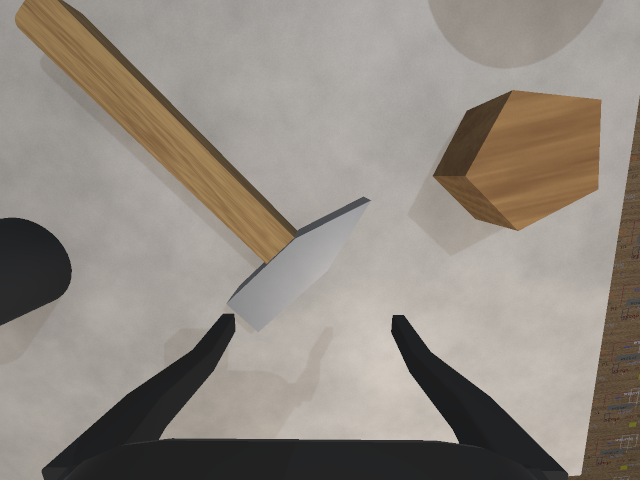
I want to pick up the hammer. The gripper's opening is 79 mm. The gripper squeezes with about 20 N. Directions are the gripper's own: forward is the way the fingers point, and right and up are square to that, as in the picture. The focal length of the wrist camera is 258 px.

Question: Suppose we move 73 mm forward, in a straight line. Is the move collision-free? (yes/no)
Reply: no
